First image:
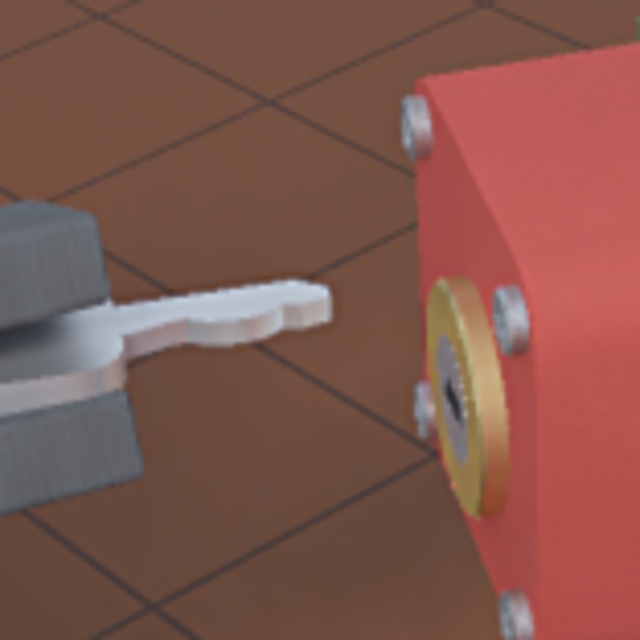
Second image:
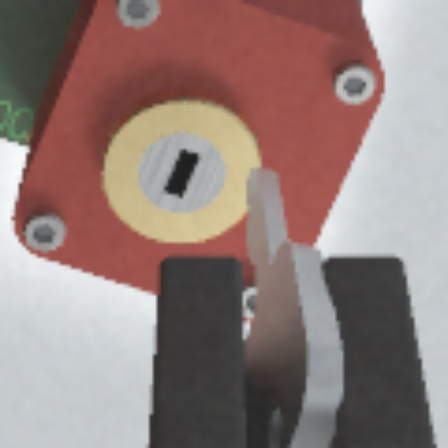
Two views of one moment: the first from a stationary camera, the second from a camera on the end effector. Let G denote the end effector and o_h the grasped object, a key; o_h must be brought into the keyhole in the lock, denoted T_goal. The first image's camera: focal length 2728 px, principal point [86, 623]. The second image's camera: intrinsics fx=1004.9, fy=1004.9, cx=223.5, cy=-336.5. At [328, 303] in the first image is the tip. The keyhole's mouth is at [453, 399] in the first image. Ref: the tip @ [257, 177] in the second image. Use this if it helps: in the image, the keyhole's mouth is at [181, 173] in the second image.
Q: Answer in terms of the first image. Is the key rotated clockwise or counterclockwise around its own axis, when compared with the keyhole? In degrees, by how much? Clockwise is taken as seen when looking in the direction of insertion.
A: 5° counterclockwise

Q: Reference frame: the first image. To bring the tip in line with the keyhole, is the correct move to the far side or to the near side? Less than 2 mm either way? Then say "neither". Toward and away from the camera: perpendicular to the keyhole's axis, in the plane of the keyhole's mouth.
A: Near side

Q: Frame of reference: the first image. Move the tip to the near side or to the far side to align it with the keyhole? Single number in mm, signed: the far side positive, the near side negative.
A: -4.4

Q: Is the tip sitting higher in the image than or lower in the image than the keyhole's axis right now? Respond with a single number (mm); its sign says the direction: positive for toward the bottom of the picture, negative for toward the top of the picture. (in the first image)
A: -11.4

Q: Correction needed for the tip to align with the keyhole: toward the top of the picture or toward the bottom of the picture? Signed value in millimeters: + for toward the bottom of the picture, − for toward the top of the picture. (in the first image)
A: 11.4

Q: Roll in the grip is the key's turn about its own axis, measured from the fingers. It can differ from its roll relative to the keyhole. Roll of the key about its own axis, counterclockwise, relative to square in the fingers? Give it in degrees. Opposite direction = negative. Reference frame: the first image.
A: -17

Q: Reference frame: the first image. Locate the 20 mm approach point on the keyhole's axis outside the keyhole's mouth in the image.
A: [255, 432]

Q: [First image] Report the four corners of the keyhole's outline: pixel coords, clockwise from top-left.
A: [443, 367], [461, 406], [462, 432], [444, 392]

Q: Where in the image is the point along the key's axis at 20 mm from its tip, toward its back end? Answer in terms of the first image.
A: [132, 332]

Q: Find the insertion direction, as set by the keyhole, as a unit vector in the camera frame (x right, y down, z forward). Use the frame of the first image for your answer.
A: [0.99, -0.16, 0.03]

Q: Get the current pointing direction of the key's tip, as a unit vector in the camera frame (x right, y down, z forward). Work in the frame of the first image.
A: [0.99, -0.15, 0.04]

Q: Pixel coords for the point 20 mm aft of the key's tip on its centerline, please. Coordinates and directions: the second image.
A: [273, 292]

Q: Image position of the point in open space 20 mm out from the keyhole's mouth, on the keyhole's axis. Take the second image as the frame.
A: [181, 276]

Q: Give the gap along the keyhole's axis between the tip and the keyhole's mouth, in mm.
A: 10.2

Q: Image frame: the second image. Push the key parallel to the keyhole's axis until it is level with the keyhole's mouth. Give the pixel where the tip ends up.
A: [252, 131]

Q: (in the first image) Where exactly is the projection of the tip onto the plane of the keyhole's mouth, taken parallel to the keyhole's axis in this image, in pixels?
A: [428, 287]
